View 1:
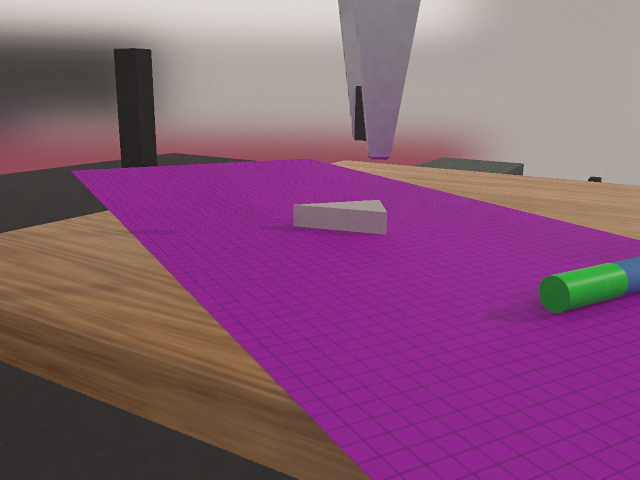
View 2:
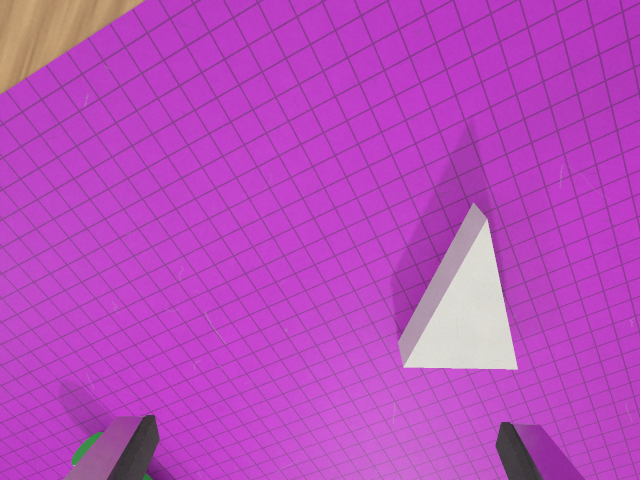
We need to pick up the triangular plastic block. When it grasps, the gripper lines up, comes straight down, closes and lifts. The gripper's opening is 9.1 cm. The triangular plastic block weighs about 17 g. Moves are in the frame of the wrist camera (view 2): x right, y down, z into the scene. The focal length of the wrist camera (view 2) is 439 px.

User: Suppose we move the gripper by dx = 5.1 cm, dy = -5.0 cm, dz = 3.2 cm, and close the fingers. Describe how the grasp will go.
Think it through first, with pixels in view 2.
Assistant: Open fingertips: (342, 239) and (610, 242)
Their height above the table: 0.7 cm
Way in: clear.
The fingers overlap it by 0.8 cm from their tips.
Width at the pads: 1.0 cm
Once gripped, the pads press on it about 20° from head-on.
Weight: about 17 g
Center of mass: (462, 311), 2.8 cm horizontally from the middle of where it's gripped
The pads can hold that.
Answer: It's held firmly, and lifts cleanly.

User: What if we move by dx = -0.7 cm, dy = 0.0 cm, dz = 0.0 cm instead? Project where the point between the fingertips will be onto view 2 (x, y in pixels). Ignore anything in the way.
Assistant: (300, 429)

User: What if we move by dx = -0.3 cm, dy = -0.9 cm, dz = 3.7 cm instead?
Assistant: (316, 359)

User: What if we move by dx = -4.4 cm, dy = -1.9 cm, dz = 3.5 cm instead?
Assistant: (198, 331)

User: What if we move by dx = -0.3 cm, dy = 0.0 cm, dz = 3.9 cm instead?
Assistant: (317, 382)

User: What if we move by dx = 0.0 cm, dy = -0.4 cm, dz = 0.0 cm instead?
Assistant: (326, 415)

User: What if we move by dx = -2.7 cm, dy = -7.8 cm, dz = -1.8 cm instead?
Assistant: (210, 123)
